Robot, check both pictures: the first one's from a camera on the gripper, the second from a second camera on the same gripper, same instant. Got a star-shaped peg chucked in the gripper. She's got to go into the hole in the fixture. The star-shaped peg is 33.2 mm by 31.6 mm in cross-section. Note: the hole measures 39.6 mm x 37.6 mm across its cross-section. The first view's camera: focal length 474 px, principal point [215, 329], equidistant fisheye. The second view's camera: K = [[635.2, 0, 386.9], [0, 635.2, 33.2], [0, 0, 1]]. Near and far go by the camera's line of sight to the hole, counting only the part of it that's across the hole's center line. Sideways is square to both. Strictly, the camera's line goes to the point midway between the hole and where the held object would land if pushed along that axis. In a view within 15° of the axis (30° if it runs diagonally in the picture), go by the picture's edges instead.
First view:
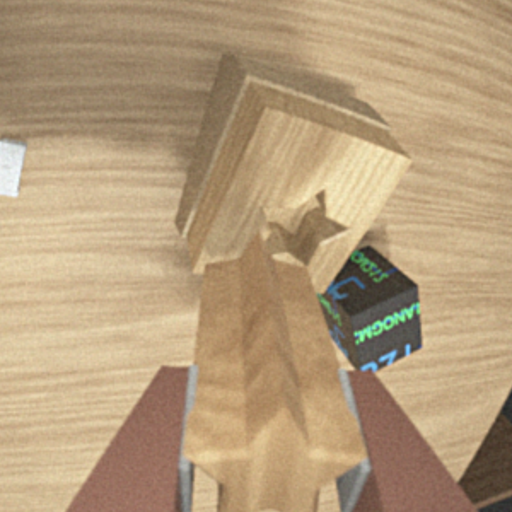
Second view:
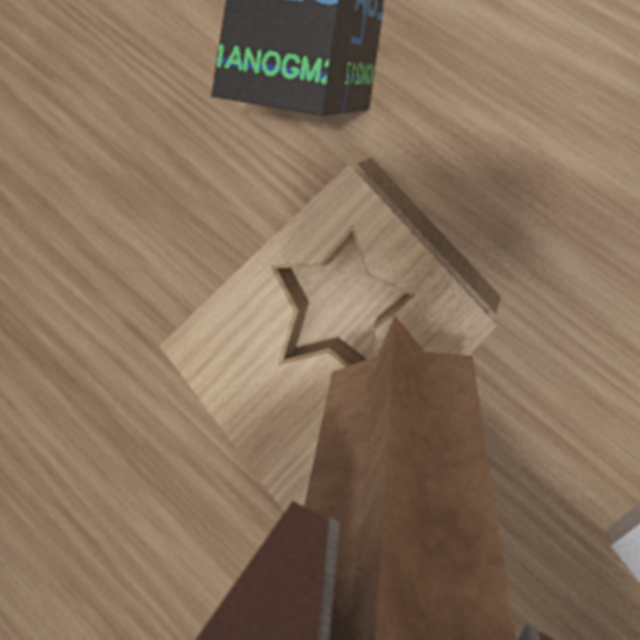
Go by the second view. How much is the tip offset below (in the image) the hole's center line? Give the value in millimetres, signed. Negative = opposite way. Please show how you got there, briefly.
Tip at [405, 382], hole at [337, 305]
Gap along the axis ≈ 26.0 mm
Pushed straight in, it lands at [407, 360]
Its miss has a component of 54.4 px toward the bottom of the picture
Scale that way ≈ 3.91 px/mm
Offset = 54.4 / 3.91 = 13.9 mm
=> 13.9
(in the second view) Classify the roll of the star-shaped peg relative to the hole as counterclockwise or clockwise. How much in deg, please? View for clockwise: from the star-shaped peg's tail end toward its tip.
counterclockwise, 18°
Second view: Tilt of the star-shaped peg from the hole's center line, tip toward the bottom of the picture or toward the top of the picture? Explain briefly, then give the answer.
Tip at [405, 382]
50 mm back along its center line: [400, 582]
If it were straight, that would be at [399, 453]
The difference has a component of 139.1 px toward the bottom of the picture
At about 7.38 px/mm, that's 139.1 / 7.38 = 18.8 mm
Its tail end leans asin(18.8 / 50) = 22° that way, so its tip points toward the top of the picture
=> up
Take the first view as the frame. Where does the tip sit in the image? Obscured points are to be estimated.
[255, 279]
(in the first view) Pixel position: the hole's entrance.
[301, 232]
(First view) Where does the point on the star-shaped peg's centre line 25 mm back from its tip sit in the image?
[259, 316]
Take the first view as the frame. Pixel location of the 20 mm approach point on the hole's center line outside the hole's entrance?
[316, 268]
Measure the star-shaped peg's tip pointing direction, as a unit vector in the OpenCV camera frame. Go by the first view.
[0.03, -0.52, 0.85]
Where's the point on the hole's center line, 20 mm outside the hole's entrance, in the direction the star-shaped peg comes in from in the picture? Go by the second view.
[327, 314]
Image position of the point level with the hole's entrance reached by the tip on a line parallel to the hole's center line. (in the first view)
[240, 230]
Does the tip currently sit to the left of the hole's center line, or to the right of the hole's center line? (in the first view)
left
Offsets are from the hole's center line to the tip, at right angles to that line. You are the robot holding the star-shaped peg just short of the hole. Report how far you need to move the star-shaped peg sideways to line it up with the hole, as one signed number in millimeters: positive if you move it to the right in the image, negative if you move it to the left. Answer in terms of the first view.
+21.1 mm
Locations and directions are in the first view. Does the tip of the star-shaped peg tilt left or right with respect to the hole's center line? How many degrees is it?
right, 2°
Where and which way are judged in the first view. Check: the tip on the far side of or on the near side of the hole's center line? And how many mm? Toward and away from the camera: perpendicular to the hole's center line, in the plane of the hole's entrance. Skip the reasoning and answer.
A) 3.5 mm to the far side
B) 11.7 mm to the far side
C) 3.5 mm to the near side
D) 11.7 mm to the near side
D
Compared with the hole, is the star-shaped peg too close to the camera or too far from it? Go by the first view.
Too close
